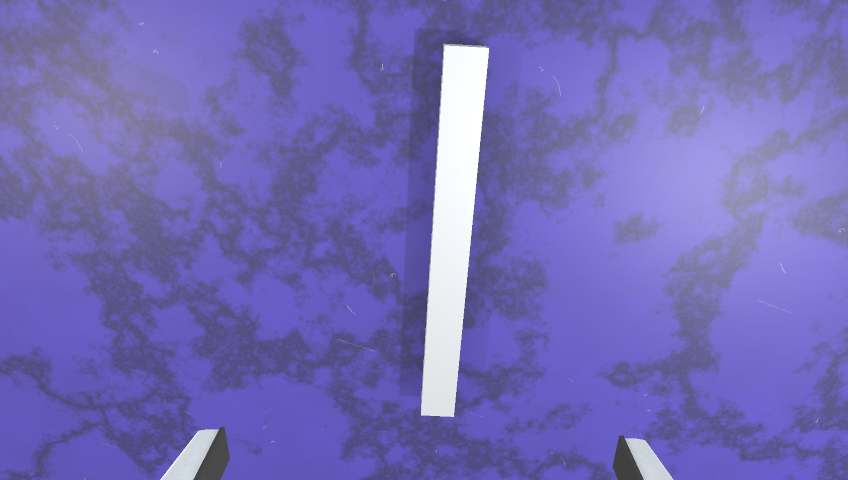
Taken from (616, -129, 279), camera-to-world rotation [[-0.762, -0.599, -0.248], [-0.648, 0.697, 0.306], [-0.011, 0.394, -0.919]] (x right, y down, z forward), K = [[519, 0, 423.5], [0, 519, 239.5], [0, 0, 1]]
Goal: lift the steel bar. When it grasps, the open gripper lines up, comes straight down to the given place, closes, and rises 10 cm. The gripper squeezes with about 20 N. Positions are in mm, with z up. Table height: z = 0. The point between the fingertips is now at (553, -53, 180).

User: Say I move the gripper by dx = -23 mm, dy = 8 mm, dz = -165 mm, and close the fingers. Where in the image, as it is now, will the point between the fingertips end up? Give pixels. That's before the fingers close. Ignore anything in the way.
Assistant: (448, 250)

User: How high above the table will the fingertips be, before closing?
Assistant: 15 mm

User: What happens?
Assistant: It's held firmly, and lifts cleanly.
